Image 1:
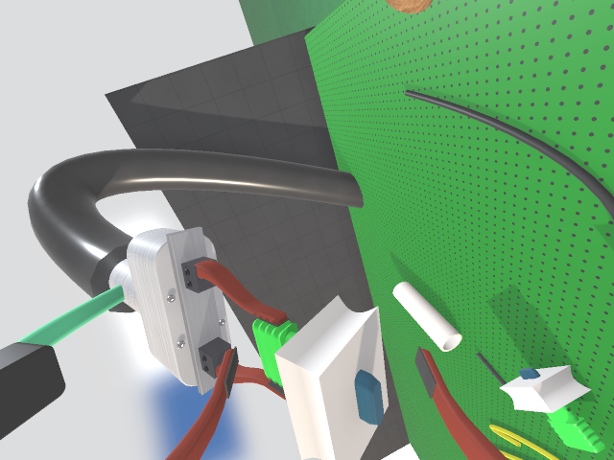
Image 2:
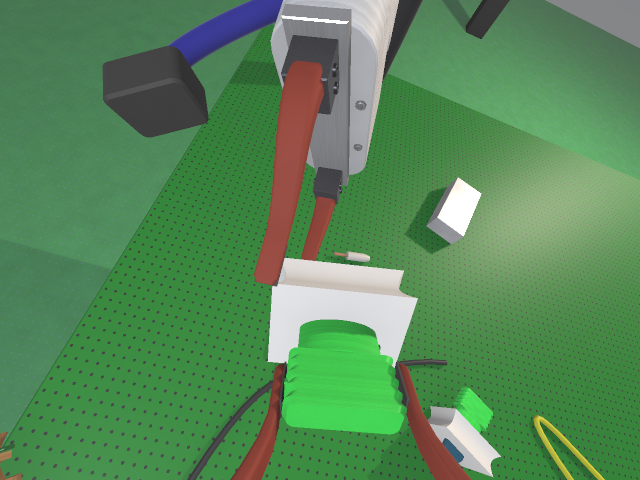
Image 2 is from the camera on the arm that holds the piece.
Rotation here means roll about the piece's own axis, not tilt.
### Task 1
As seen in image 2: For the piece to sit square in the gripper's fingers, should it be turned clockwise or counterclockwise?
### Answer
counterclockwise
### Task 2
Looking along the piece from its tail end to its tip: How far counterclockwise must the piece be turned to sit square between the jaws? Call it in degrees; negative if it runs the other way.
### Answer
+7
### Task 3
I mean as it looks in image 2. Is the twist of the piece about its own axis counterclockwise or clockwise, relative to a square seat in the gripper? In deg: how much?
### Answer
clockwise, 7°
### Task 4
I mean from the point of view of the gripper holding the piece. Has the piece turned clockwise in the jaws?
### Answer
yes
